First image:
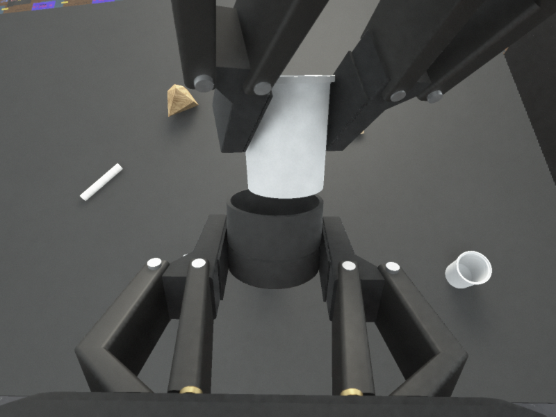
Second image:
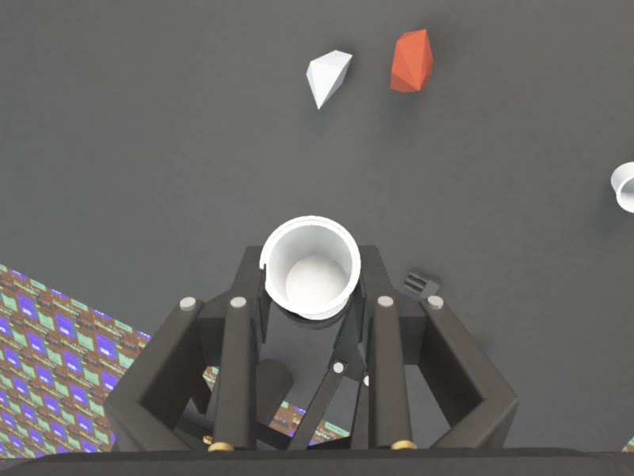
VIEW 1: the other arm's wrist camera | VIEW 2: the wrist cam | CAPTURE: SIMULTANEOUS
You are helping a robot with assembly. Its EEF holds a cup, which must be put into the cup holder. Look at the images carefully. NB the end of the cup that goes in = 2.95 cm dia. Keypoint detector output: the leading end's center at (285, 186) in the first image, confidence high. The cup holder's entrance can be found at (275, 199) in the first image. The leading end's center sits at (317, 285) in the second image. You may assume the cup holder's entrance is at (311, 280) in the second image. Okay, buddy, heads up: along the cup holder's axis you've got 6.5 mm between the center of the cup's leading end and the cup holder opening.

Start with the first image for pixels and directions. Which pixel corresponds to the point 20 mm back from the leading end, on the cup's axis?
(285, 135)

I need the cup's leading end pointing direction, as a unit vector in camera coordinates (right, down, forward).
[0.01, 0.94, 0.35]

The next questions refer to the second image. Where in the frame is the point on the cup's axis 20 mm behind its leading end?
(314, 276)

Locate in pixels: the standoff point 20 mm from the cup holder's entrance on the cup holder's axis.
(309, 270)

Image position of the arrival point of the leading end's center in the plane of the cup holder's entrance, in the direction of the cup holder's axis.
(317, 288)

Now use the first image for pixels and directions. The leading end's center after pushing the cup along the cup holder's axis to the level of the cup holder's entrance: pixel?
(285, 201)

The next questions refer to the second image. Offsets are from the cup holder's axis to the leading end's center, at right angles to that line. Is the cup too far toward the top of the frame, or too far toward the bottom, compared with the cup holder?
Too far toward the bottom

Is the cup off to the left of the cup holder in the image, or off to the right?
It's off to the right.

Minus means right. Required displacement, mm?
2.9 mm

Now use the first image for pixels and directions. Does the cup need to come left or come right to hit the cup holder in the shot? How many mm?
Left, 4.1 mm

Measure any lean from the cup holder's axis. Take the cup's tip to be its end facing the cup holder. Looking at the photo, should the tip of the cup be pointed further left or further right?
It should be pointed further left.

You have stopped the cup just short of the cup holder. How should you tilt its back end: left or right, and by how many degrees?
Right, 2°
